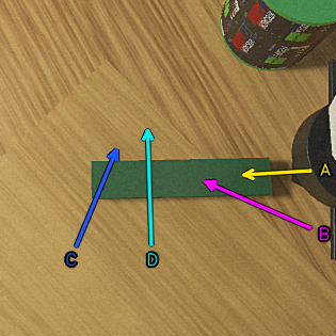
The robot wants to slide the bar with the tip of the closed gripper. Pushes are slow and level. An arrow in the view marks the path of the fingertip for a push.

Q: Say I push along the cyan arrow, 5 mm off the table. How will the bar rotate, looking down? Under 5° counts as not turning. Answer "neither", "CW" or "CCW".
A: CW
